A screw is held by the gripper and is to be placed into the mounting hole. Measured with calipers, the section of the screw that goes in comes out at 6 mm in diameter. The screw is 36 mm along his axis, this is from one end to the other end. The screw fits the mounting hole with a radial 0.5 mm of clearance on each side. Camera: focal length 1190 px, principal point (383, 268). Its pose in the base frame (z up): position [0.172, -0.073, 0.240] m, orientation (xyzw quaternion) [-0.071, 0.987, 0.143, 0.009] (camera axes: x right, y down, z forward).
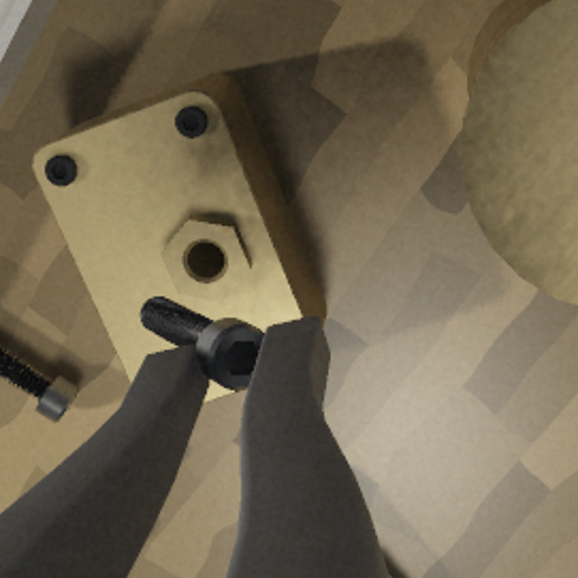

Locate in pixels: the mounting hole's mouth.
(205, 261)

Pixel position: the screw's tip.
(156, 313)

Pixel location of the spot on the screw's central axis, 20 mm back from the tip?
(200, 336)

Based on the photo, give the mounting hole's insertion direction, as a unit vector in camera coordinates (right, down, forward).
[0.04, -0.28, 0.96]

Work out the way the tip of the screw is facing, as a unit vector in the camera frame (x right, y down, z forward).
[-0.48, -0.13, 0.86]

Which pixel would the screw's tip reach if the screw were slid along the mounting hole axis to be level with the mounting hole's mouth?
(193, 261)

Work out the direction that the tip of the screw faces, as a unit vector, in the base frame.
[0.50, 0.18, -0.85]

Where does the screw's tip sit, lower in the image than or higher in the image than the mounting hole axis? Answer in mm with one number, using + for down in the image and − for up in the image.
0.0

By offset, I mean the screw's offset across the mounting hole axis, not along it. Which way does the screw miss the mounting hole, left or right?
left

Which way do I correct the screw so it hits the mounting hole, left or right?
right

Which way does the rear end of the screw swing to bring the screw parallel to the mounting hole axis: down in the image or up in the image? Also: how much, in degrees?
6 deg down

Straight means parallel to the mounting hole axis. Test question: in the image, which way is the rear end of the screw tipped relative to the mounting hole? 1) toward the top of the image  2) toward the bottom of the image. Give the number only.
1

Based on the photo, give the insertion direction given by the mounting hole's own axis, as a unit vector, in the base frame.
[0.00, 0.00, -1.00]

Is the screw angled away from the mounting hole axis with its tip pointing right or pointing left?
Left
